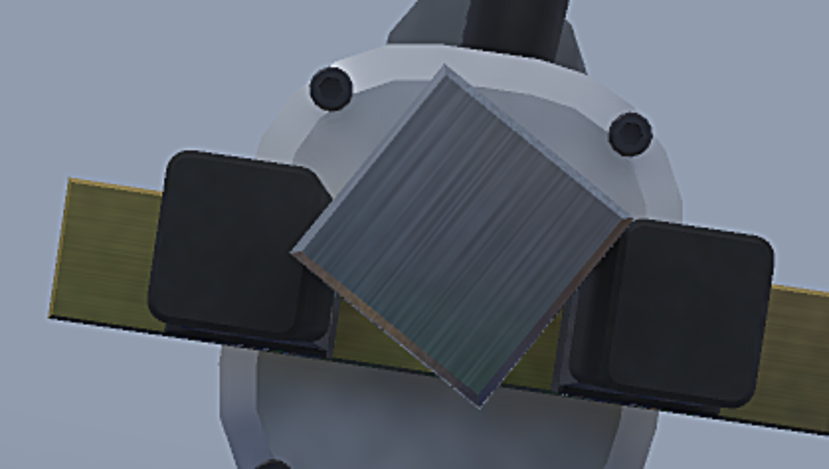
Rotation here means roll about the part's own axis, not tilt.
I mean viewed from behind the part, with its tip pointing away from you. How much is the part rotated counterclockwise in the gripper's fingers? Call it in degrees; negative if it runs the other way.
31
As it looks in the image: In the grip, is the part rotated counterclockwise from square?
no
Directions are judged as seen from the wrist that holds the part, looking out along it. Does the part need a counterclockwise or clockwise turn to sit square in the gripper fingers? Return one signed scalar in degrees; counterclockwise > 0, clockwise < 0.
-31
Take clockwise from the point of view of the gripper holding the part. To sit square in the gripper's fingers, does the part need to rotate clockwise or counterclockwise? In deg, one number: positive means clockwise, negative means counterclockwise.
31
